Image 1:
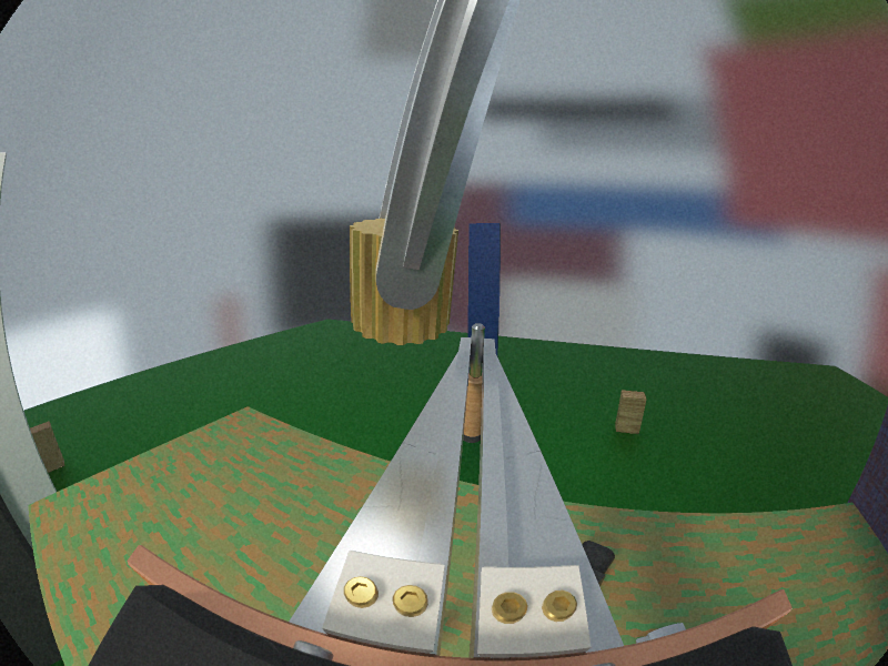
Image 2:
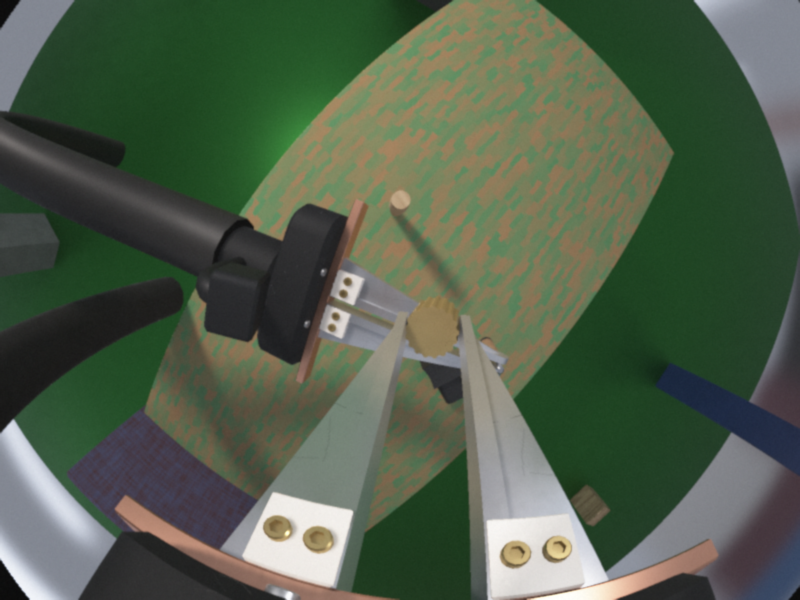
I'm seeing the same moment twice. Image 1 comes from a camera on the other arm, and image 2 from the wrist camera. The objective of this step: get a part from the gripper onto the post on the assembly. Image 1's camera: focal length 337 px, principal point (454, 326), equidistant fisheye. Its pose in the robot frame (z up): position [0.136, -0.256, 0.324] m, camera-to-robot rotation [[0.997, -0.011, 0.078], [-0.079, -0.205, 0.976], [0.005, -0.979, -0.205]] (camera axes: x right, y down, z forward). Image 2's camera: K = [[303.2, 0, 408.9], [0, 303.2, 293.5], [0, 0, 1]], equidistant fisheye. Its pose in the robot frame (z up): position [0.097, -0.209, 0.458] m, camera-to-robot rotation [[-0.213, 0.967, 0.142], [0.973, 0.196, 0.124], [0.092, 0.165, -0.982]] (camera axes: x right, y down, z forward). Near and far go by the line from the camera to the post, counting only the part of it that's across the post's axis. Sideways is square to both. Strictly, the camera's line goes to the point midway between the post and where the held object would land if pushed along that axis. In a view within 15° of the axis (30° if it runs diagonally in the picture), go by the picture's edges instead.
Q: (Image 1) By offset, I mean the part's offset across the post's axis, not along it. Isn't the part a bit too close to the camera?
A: Yes
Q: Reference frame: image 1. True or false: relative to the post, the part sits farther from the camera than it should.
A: False
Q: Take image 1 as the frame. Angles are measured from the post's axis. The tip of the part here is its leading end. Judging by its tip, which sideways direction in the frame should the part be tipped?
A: Right
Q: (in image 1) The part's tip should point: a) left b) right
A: b
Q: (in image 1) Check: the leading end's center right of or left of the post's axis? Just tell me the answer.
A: left
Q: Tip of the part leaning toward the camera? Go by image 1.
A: No
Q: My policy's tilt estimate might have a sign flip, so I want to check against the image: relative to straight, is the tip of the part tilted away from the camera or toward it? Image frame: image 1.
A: The tip is tilted away from the camera.
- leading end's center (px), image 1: (400, 320)
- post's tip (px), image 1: (478, 324)
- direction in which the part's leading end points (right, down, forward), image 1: [-0.10, 0.89, 0.45]
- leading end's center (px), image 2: (436, 319)
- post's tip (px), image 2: (500, 370)
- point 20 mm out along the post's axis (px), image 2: (507, 384)
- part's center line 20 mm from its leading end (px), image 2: (432, 330)
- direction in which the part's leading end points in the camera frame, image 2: [0.18, -0.18, 0.97]
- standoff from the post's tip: 21 mm
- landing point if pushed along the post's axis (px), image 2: (436, 311)
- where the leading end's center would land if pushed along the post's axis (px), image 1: (403, 390)
